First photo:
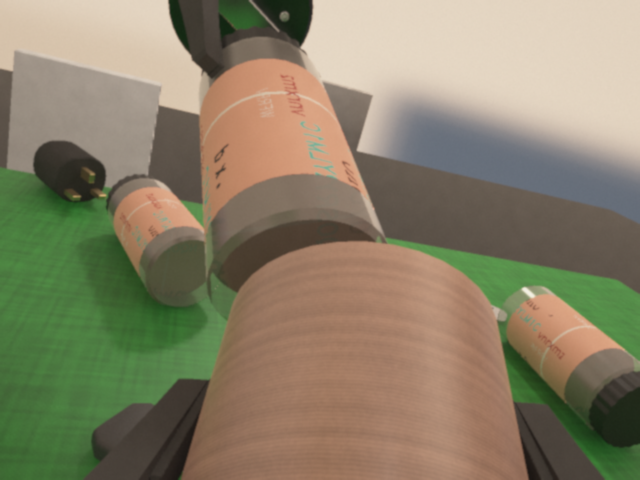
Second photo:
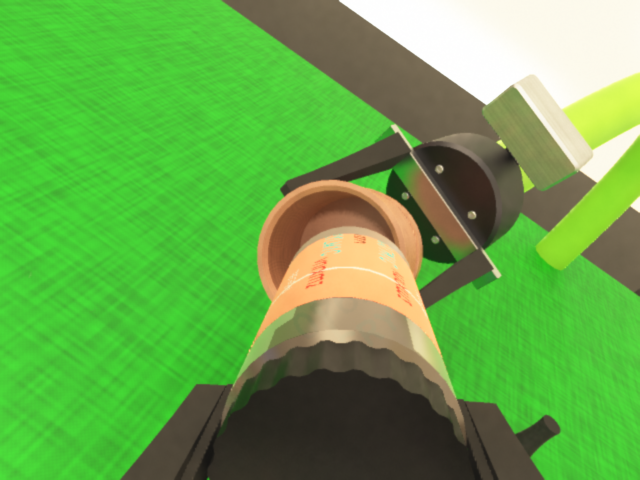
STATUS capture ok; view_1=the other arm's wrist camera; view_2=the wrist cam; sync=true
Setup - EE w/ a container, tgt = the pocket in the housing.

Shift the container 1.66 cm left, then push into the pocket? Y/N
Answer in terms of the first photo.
No. That move goes the wrong way. Swing the container's tail end 16 deg right, pivoting on its leading end. Shift the container 1.66 cm right. Then slide it straight in.
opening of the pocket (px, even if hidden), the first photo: (360, 339)
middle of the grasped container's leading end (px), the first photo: (302, 285)
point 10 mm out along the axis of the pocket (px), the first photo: (362, 309)
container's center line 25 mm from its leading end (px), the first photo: (289, 224)
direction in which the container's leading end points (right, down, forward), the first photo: [0.19, 0.68, -0.71]
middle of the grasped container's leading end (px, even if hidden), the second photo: (349, 287)
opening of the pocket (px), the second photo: (328, 256)
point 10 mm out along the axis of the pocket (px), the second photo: (322, 258)
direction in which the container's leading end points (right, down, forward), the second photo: [0.06, -0.22, 0.97]
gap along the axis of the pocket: 1.44 cm
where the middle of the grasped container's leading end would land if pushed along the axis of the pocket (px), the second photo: (356, 284)
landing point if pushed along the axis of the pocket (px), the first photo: (295, 326)
